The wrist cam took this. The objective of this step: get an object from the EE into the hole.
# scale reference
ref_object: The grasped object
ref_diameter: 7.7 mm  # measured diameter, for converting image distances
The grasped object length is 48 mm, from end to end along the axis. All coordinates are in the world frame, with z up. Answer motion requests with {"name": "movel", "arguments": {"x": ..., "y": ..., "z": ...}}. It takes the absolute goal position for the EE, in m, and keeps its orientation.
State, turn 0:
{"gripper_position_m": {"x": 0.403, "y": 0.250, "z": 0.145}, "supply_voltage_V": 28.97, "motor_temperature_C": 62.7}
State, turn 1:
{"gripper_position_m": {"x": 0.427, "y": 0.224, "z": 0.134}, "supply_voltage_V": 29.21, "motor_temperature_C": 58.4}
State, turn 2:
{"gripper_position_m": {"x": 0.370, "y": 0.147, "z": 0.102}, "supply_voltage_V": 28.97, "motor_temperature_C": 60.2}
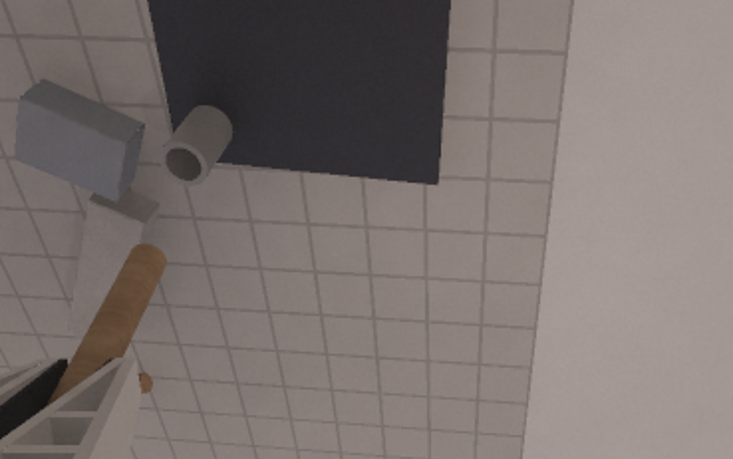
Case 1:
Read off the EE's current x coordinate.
0.370 m
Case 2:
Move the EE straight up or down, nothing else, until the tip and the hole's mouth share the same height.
{"name": "movel", "arguments": {"x": 0.370, "y": 0.147, "z": 0.061}}
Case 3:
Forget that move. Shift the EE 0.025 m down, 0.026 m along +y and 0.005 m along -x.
{"name": "movel", "arguments": {"x": 0.365, "y": 0.173, "z": 0.077}}
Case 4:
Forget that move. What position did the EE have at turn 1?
{"x": 0.427, "y": 0.224, "z": 0.134}
